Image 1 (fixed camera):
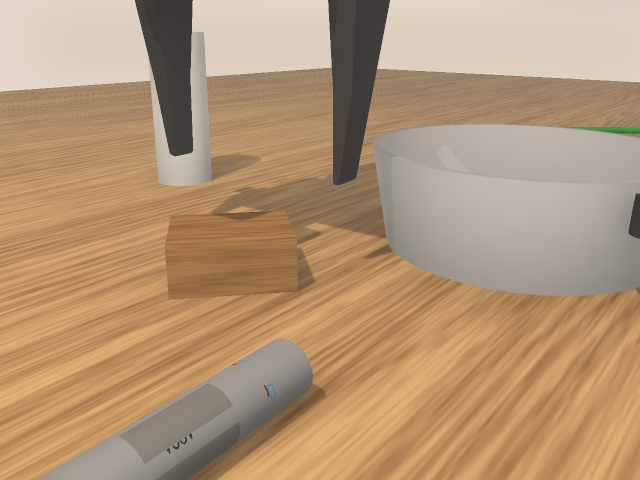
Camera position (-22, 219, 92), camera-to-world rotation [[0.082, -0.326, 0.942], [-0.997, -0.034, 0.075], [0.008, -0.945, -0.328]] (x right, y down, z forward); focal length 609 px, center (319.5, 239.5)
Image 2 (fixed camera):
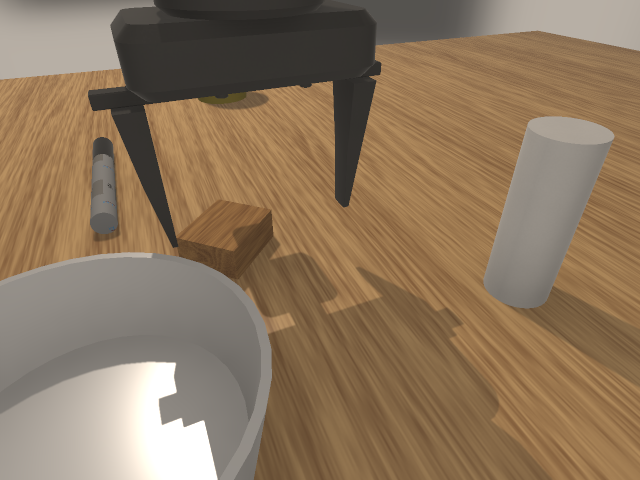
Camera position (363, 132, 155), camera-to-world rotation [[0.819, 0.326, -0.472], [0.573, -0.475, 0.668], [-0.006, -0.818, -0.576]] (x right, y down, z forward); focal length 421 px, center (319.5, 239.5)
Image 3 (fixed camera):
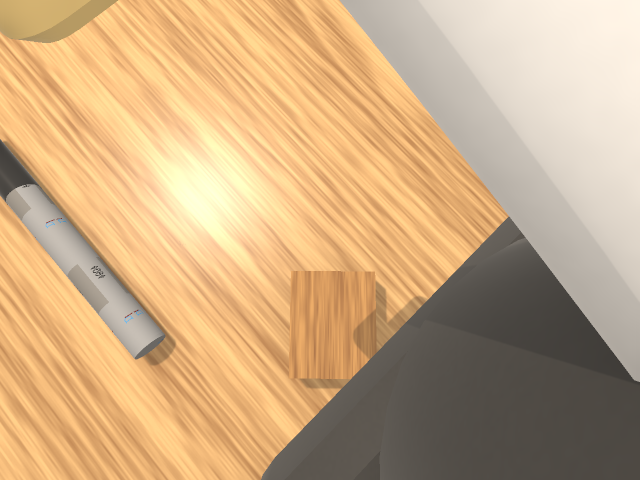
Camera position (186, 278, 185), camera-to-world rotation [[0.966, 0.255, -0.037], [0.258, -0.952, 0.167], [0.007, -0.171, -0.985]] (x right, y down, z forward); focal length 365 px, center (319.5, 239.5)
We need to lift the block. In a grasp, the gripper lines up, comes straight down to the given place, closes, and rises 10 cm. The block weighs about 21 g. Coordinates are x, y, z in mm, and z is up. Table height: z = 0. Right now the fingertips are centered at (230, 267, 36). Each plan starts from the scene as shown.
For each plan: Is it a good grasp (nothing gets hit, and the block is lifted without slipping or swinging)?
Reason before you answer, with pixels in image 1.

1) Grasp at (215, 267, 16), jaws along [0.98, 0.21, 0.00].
Open fingertips: (248, 194) and (252, 260)
Their height above the table: 16 mm
Way in: clear.
The fingers overlap it by 4 mm from their tips.
Width at the pads: 38 mm
Once gripped, the pads press on it head-on.
Weight: about 21 g
Center of mass: (231, 251), 8 mm horizontally from the middle of where it's gripped
The pads can hold that.
Answer: Yes

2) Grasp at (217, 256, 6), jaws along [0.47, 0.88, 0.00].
Open fingertips: (201, 225) and (372, 265)
Their height above the table: 6 mm
Way in: clear.
The fingers overlap it by 14 mm from their tips.
They meet a corner or a slope.
That's too steep for friction to hold.
Answer: No

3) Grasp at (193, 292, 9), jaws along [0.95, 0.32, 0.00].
Open fingertips: (173, 221) and (179, 303)
Their height above the table: 9 mm
Way in: clear.
The fingers overlap it by 11 mm from their tips.
Width at the pads: 38 mm
Once gripped, the pads press on it head-on.
Weight: about 21 g
Center of mass: (231, 251), 21 mm horizontally from the middle of where it's gripped
The pads can hold that.
Answer: Yes

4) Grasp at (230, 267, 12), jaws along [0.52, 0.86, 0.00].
Open fingertips: (187, 204) and (340, 240)
Their height above the table: 12 mm
Way in: clear.
The fingers overlap it by 8 mm from their tips.
They meet a corner or a slope.
That's too steep for friction to hold.
Answer: No

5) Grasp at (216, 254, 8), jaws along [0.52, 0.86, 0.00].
Open fingertips: (206, 221) and (373, 263)
Their height above the table: 8 mm
Way in: clear.
The fingers overlap it by 12 mm from their tips.
They meet a corner or a slope.
That's too steep for friction to hold.
Answer: No

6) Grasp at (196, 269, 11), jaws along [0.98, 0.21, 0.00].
Open fingertips: (236, 215) and (235, 296)
Their height above the table: 11 mm
Way in: clear.
The fingers overlap it by 9 mm from their tips.
Width at the pads: 38 mm
Once gripped, the pads press on it head-on.
Weight: about 21 g
Center of mass: (231, 251), 2 mm horizontally from the middle of where it's gripped
The pads can hold that.
Answer: Yes

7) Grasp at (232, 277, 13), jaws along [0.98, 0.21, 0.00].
Open fingertips: (236, 191) and (235, 251)
Their height above the table: 13 mm
Way in: a finger hits the block at (221, 235).
Answer: No

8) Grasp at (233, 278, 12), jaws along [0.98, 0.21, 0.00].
Open fingertips: (235, 192) and (233, 251)
Their height above the table: 12 mm
Way in: a finger hits the block at (219, 233).
Answer: No
